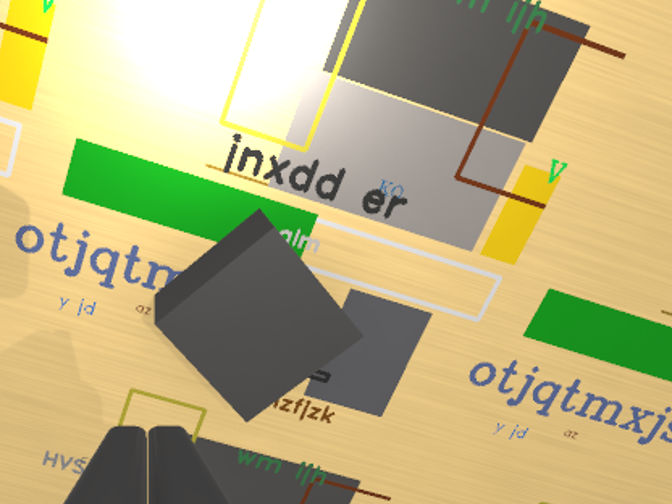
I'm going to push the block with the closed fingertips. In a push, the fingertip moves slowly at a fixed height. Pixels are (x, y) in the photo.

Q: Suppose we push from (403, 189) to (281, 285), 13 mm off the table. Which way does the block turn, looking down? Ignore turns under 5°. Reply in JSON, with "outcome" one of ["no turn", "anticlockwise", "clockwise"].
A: {"outcome": "no turn"}
